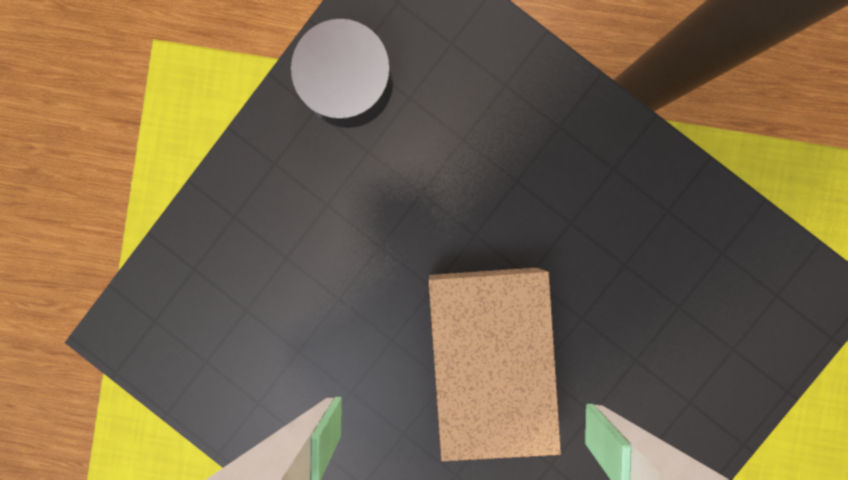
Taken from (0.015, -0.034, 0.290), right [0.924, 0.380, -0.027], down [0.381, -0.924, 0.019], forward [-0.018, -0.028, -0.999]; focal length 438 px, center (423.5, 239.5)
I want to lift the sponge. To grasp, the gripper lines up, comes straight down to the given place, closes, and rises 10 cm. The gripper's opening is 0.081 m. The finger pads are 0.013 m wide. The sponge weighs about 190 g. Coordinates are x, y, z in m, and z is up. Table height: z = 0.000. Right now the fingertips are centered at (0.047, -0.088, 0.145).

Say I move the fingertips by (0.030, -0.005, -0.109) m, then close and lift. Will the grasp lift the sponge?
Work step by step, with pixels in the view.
Open fingertips: (425, 365) and (565, 368)
Their height above the table: 0.036 m
Way in: clear.
Between the pads: nothing. They close 0.006 m short of it.
Answer: No.

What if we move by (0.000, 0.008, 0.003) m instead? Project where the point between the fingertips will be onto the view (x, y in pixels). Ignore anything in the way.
(472, 401)

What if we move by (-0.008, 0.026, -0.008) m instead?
(467, 334)

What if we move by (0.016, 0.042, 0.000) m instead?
(556, 322)
